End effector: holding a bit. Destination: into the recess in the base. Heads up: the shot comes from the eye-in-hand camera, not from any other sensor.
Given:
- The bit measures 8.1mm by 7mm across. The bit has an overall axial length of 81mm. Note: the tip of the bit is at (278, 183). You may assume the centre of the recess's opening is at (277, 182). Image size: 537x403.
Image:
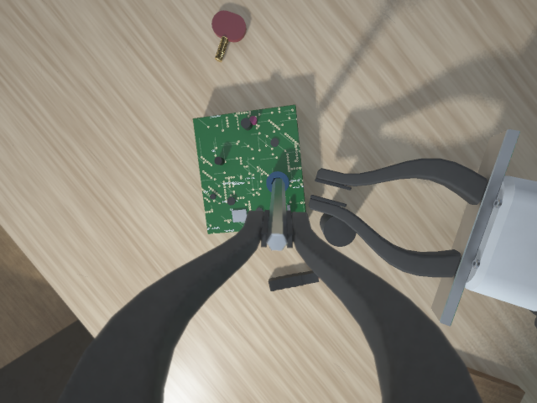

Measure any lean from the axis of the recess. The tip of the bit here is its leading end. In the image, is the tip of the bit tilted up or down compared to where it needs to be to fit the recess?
up

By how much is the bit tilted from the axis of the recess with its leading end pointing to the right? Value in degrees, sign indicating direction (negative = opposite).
-4

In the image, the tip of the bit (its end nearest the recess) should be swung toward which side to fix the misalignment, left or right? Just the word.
right

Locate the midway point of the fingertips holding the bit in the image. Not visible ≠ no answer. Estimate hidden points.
(277, 215)

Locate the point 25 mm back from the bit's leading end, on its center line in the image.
(278, 194)

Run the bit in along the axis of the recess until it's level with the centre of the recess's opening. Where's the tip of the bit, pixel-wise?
(279, 183)

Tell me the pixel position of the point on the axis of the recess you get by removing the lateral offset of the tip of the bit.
(276, 183)
